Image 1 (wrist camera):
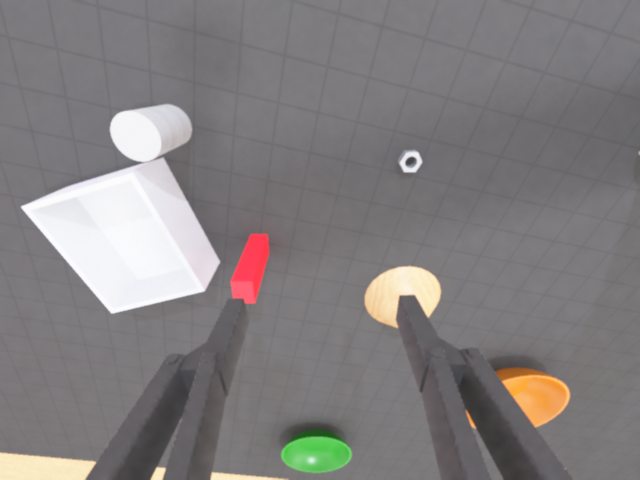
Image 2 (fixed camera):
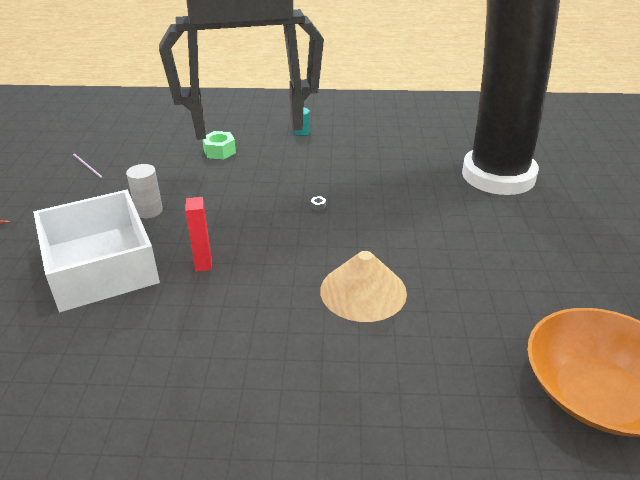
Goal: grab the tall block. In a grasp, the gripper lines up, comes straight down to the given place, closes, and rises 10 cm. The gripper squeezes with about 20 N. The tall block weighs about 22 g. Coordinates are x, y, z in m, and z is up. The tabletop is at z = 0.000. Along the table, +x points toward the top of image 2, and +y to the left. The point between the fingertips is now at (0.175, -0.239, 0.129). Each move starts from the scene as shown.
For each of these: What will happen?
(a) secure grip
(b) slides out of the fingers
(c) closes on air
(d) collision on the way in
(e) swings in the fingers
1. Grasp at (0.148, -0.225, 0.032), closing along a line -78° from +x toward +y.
d
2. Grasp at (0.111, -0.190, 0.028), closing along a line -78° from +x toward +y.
d
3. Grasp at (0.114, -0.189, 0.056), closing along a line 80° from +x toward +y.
b
